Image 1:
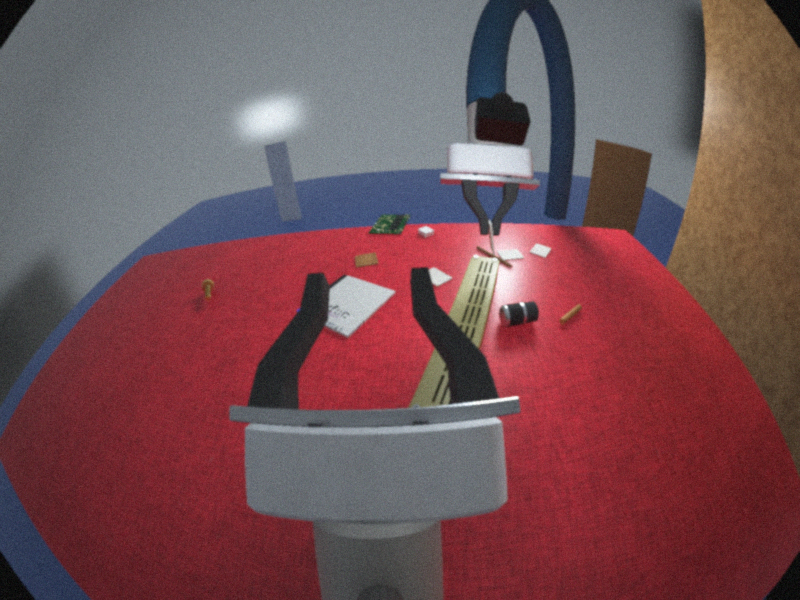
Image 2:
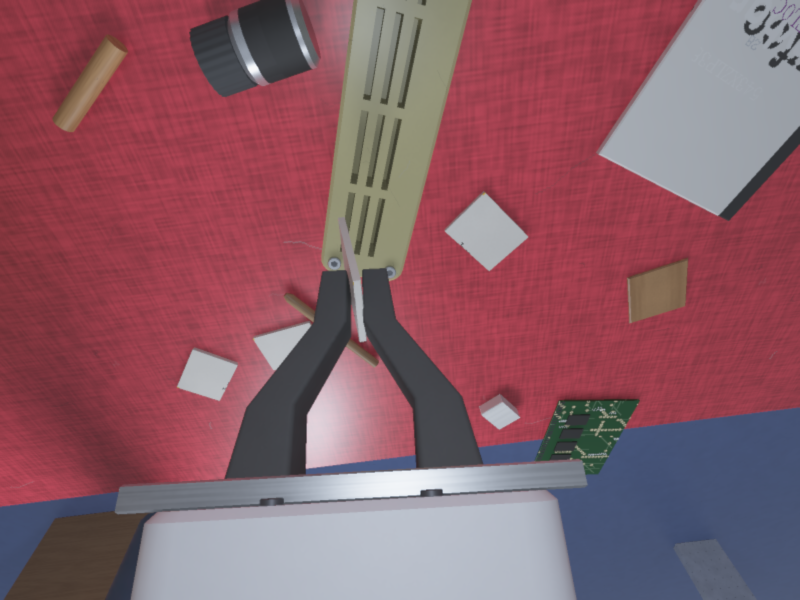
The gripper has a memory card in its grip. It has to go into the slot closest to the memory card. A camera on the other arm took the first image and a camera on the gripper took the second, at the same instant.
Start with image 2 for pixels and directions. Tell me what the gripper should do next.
Tilt the memory card's back end 11° left and 7° closer to the camera, pivoting on its leading end. Turn it 14° clockwise, as seen from its back end. Then slide it straight in.
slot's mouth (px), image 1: (490, 267)
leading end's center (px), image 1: (492, 251)
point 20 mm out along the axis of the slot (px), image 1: (492, 251)
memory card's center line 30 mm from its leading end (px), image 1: (489, 223)
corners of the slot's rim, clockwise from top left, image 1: (491, 262), (493, 262), (490, 273), (488, 273)
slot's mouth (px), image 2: (347, 223)
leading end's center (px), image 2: (344, 248)
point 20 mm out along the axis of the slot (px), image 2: (344, 247)
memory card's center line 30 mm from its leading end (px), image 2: (359, 308)
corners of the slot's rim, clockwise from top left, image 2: (348, 191), (355, 193), (345, 252), (339, 251)
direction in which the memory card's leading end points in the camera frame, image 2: [-0.23, -0.68, 0.69]
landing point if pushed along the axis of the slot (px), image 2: (347, 223)
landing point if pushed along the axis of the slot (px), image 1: (490, 268)
